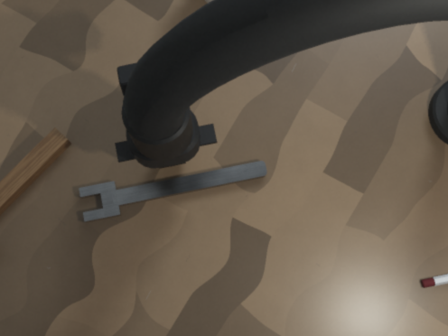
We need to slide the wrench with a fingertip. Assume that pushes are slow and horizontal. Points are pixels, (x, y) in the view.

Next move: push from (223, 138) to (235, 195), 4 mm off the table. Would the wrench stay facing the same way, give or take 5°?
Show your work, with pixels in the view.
In the view, it goes mostly down.
The center of mass is at (166, 188).
The push's line passes right of the center of mass.
Pushing down, right of the center of mass, turns it clockwise.
Answer: No.
